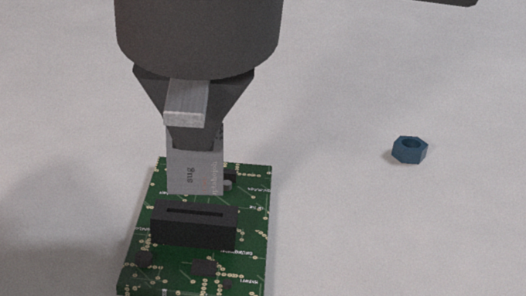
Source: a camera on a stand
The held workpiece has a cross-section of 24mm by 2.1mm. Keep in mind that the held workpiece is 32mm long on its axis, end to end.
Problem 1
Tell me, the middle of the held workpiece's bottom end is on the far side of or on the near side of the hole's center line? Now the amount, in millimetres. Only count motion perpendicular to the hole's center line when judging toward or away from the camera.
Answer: 0 mm
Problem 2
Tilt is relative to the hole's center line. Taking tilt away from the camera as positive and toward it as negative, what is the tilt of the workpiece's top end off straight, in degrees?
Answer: +12°
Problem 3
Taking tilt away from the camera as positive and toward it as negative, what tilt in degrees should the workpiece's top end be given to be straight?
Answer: -12°
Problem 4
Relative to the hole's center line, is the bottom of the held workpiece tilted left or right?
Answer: Right
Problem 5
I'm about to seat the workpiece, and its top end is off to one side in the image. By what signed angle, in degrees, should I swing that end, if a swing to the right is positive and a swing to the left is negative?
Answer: 2°
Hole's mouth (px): (194, 212)
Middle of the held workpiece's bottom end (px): (195, 194)
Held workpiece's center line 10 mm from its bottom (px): (195, 172)
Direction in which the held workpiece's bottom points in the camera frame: [0.03, 0.92, 0.39]
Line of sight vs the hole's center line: 54°
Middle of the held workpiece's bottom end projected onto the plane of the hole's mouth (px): (194, 212)
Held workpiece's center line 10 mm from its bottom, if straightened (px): (195, 174)
